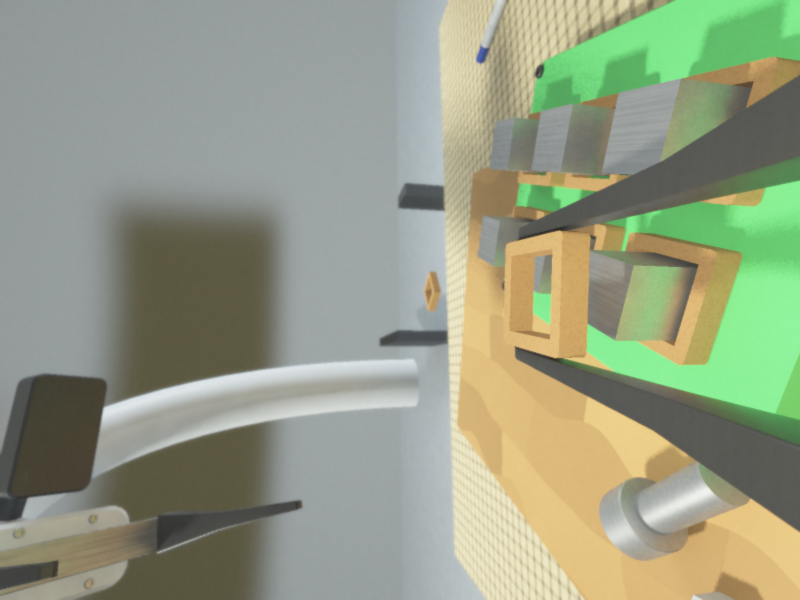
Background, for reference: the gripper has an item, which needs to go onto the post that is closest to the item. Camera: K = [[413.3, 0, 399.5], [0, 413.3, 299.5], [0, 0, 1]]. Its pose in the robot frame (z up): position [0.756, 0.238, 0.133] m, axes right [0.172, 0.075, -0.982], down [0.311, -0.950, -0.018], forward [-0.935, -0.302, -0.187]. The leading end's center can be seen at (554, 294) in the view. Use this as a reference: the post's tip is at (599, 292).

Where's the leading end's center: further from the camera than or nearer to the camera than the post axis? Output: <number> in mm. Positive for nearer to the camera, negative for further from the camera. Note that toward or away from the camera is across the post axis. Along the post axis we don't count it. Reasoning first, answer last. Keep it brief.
Leading end at (554, 294), post at (599, 292)
Gap along the axis ≈ 13.5 mm
Pushed straight on, it lands at (593, 295)
Its miss has a component of 6.2 px further from the camera
Scale that way ≈ 2.1 px/mm
Offset = 6.2 / 2.1 = 3.0 mm
Answer: -3.0
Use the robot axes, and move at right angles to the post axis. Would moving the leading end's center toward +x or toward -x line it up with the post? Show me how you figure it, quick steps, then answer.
Move toward the bottom of the picture ≈ -0.9 mm, along [0.28, -0.96, 0.00]
Move further from the camera ≈ -2.9 mm, along [-0.96, -0.28, 0.00]
x: -0.9 × 0.28 + -2.9 × -0.96 = 2.5 mm
Answer: +x
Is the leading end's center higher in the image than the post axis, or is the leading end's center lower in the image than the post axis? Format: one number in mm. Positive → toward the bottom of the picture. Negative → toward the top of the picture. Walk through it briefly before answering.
Leading end at (554, 294), post at (599, 292)
Gap along the axis ≈ 13.5 mm
Pushed straight on, it lands at (593, 295)
Its miss has a component of 2.9 px toward the bottom of the picture
Scale that way ≈ 3.21 px/mm
Offset = 2.9 / 3.21 = 0.9 mm
Answer: 0.9
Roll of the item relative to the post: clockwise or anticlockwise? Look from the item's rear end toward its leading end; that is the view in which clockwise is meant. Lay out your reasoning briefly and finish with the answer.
Across its leading end, its midline runs from (552, 349) to (555, 239)
Matched to the post, that would run from (544, 345) to (564, 239)
So it's rolled about 17° anticlockwise
Answer: Anticlockwise
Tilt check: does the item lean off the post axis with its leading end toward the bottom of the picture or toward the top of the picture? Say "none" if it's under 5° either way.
none
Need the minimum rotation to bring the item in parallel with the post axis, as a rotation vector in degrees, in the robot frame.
[0, 0, 0]
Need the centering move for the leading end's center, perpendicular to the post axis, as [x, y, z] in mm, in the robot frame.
[2.6, 1.7, 0.0]
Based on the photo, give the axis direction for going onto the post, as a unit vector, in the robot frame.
[0.00, 0.00, -1.00]
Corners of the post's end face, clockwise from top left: (585, 249), (633, 265), (614, 340), (571, 314)
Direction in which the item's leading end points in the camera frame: [0.98, 0.02, 0.19]
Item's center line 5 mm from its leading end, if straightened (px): (539, 294)
